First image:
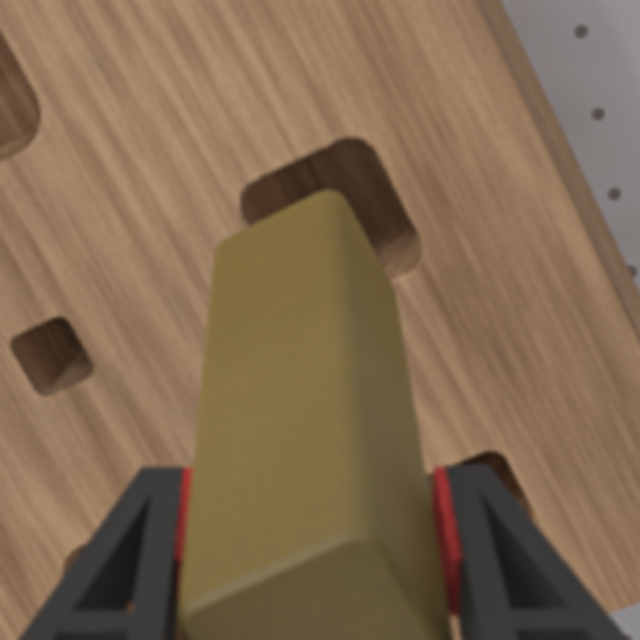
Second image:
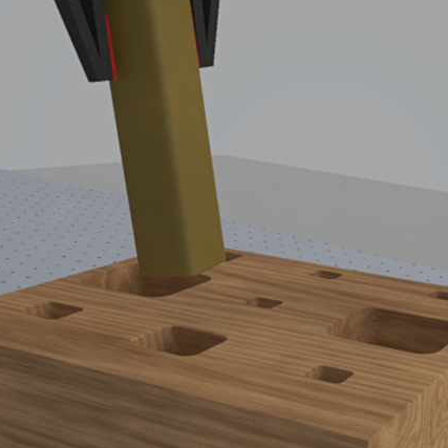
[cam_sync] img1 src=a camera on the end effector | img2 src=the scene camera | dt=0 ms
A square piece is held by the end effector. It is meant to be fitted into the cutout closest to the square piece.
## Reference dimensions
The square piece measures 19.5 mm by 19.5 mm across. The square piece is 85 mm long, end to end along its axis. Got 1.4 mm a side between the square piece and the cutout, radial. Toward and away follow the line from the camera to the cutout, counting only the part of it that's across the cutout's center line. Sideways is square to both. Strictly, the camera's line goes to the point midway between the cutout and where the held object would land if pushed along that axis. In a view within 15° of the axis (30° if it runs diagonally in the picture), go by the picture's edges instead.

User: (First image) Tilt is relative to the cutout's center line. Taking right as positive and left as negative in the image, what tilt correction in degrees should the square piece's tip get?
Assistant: 10.0°
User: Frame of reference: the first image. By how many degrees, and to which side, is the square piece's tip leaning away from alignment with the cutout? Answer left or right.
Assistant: 10.0 degrees, left
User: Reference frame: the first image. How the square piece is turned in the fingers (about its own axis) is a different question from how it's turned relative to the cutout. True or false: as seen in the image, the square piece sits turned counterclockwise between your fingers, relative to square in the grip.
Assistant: True
